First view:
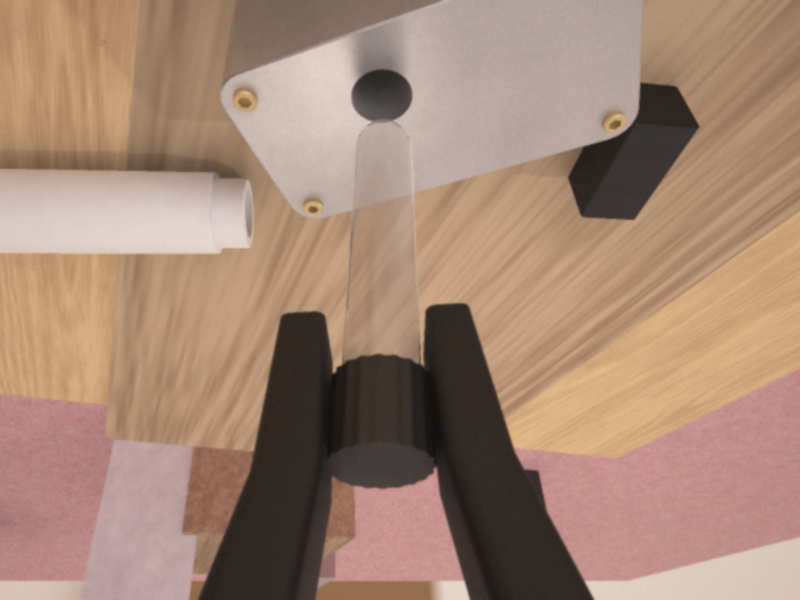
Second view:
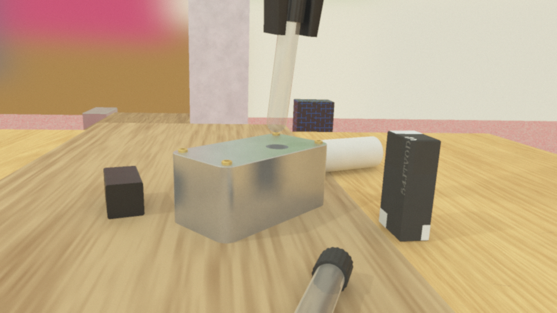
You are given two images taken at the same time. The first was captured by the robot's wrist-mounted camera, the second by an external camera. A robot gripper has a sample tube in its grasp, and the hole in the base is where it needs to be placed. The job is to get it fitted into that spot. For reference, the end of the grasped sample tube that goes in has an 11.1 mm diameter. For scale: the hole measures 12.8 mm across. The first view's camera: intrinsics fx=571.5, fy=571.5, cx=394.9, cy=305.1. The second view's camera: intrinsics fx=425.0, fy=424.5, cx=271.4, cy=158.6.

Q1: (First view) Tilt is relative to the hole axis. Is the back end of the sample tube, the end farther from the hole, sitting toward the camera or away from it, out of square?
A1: Toward the camera
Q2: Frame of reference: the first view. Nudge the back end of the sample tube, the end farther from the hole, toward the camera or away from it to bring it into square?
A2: Away from it
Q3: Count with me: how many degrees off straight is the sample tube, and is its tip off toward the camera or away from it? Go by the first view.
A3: 5 degrees, away from the camera.
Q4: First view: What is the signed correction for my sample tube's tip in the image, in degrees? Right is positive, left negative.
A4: -3°
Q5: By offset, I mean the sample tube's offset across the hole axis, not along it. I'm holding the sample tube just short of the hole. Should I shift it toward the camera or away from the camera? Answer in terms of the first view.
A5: I should shift it toward the camera.
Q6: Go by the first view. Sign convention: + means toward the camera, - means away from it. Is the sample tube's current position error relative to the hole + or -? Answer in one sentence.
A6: The error is -.
